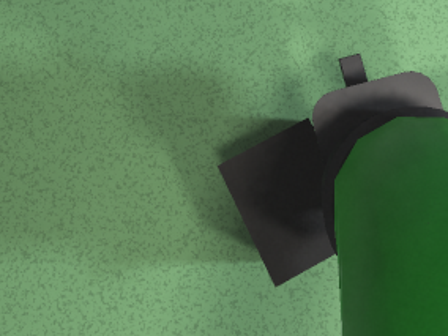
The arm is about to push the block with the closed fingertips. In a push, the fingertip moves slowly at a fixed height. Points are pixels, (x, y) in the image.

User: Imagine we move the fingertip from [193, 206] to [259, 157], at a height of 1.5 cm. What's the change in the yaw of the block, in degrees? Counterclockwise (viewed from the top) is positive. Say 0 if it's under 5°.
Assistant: -26

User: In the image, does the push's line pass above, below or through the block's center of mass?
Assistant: Above it

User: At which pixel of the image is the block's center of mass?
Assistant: [294, 194]

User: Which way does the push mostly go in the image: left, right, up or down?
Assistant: right
